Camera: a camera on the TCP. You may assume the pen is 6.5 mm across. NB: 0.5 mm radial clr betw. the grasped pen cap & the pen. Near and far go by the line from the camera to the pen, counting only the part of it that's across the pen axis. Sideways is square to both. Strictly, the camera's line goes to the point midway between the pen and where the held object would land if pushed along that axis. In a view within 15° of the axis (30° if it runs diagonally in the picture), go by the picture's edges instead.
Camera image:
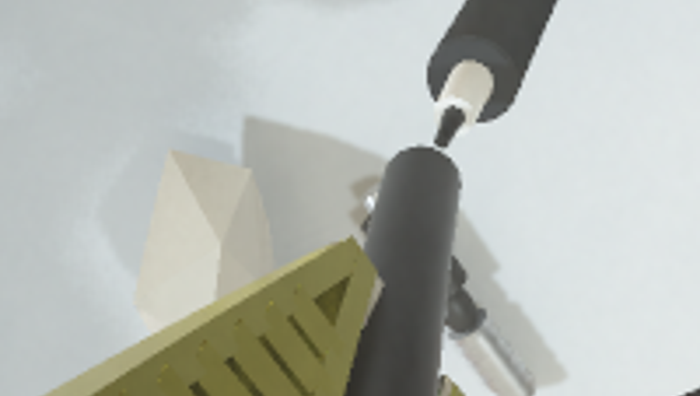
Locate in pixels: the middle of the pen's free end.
(441, 142)

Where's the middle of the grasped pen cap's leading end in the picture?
(422, 182)

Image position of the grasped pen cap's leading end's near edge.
(437, 148)

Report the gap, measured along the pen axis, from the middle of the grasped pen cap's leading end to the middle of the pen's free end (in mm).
9.2

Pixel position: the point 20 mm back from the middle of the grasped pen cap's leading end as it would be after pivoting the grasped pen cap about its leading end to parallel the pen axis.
(377, 282)

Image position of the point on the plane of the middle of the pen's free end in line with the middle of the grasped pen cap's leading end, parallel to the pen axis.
(439, 144)

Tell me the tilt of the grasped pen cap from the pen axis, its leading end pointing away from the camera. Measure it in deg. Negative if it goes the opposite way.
+8.0

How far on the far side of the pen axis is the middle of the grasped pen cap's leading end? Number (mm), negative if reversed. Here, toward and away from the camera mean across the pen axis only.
+0.4

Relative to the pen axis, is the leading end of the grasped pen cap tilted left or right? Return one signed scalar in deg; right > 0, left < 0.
-6.3

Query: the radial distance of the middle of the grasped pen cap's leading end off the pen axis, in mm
0.4
